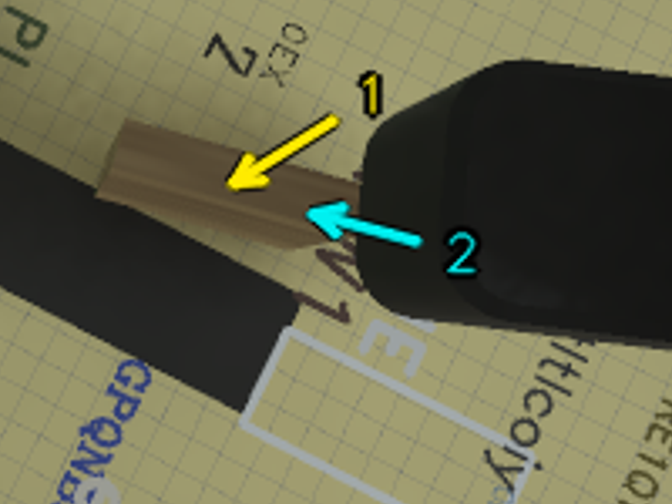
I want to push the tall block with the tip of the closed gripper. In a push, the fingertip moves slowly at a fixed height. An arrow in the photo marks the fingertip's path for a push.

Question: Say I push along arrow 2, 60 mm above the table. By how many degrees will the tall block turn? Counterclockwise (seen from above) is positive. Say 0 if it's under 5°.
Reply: 0
